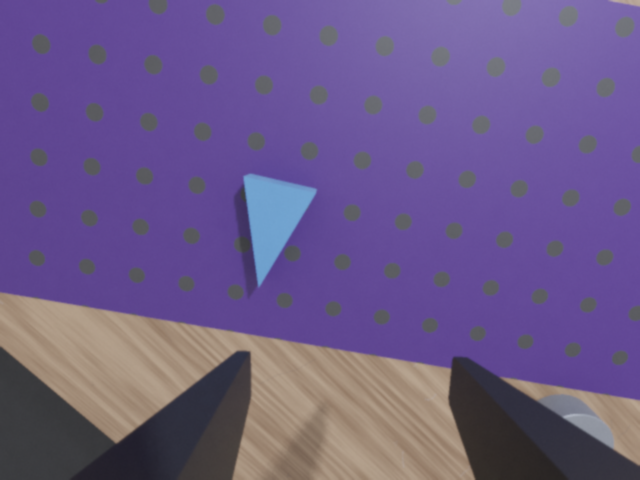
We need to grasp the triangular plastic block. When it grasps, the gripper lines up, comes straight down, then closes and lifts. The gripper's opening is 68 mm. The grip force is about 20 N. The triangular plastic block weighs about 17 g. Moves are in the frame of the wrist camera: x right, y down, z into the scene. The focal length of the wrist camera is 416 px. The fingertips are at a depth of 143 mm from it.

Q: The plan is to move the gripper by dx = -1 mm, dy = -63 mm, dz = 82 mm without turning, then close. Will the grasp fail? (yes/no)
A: yes
